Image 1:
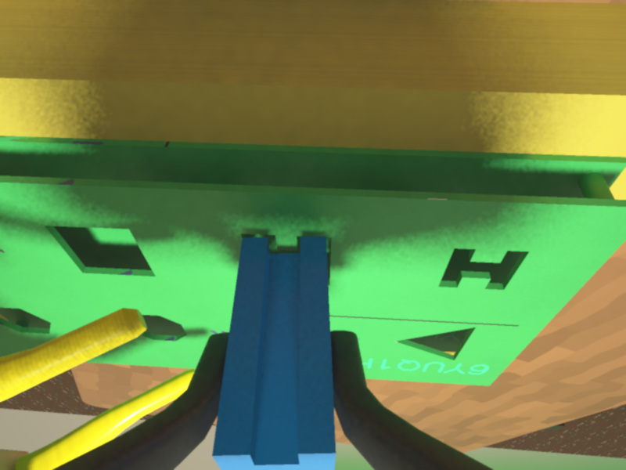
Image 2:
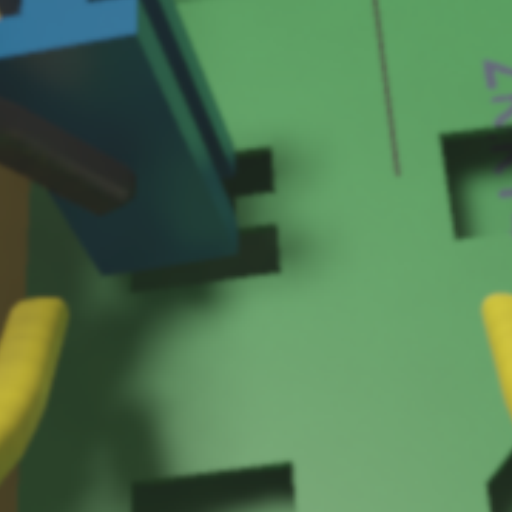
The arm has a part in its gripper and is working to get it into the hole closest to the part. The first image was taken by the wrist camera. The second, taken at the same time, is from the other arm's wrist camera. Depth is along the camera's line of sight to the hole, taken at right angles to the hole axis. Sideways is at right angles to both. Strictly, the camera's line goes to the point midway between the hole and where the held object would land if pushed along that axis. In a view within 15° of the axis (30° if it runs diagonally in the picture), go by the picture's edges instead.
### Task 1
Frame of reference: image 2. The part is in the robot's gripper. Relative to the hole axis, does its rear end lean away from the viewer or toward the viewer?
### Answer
away

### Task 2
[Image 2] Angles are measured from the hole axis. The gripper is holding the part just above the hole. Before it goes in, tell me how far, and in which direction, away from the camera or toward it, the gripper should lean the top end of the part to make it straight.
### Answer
6 degrees, toward the camera

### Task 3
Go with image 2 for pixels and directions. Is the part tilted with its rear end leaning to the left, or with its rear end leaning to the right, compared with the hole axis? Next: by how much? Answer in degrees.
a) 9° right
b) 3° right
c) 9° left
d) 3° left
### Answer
d

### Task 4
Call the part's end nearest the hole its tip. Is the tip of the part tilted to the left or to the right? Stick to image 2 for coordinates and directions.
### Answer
The tip is tilted to the right.
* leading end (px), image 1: (286, 263)
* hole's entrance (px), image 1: (288, 261)
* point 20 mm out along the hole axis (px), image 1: (279, 335)
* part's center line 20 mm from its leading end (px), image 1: (283, 338)
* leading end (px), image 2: (169, 208)
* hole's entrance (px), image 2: (201, 217)
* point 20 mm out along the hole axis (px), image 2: (171, 139)
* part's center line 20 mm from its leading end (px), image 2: (124, 120)
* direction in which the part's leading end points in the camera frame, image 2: [0.13, 0.57, 0.81]
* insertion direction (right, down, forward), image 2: [0.05, 0.51, 0.86]
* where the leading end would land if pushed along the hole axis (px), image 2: (174, 220)
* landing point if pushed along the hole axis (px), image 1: (288, 252)

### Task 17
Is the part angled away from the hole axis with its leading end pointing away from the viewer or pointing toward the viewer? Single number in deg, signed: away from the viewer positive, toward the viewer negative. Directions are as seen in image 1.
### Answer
5
